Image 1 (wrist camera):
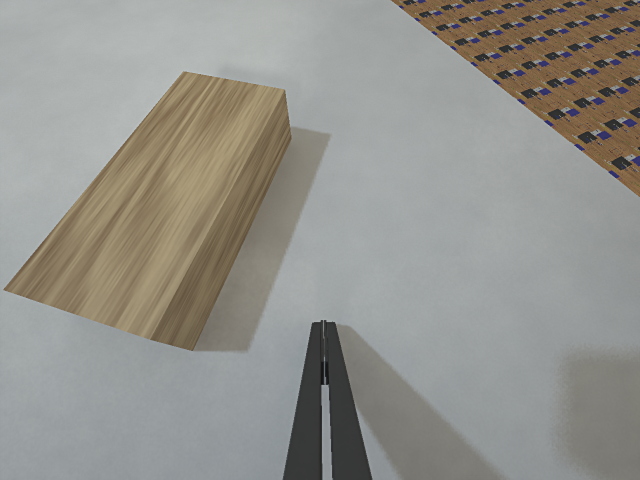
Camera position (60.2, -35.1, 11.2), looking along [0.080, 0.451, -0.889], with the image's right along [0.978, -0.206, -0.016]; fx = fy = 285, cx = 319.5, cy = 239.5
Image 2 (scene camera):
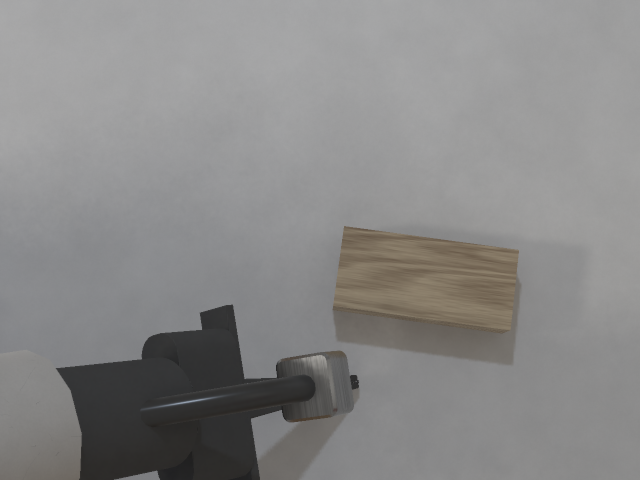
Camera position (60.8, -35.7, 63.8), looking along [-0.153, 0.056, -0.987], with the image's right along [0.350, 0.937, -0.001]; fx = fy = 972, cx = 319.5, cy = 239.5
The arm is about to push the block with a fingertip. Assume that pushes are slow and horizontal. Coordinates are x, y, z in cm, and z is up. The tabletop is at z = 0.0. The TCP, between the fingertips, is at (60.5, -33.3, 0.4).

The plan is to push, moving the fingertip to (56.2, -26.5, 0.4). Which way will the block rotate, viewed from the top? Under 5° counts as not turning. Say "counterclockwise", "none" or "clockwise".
none

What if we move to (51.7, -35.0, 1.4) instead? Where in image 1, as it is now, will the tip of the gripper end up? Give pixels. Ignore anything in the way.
(29, 452)
